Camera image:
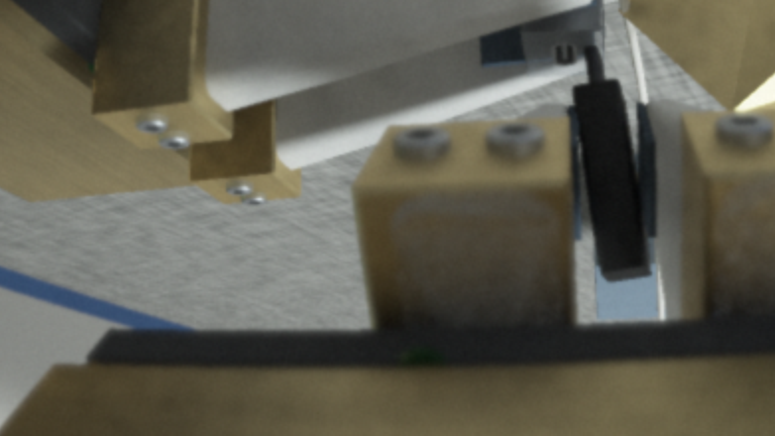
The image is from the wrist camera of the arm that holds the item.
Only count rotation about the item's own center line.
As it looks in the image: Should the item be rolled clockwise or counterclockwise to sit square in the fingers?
clockwise

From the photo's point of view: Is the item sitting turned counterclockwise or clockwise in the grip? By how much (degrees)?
6.7° counterclockwise
